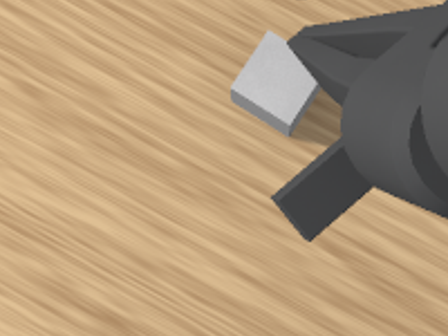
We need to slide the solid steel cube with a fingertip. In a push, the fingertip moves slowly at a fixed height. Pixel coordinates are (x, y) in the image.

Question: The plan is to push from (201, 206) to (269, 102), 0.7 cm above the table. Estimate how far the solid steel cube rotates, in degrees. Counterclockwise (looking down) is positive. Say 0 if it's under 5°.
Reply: 0
